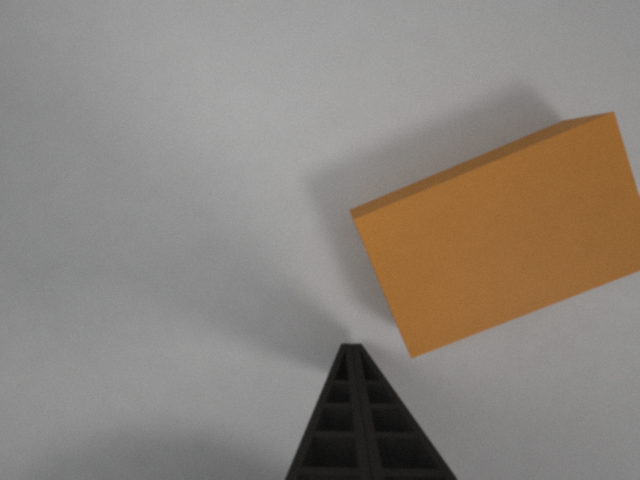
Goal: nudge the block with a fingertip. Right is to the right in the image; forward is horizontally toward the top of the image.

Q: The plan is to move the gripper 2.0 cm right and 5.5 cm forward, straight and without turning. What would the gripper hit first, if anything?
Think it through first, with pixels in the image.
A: Path of the gripper's tip: [350, 365] to [412, 210]
Height above the table: 0.6 cm to 0.6 cm
After 1.6 cm, a finger hits the block at [397, 322].
Answer: The block
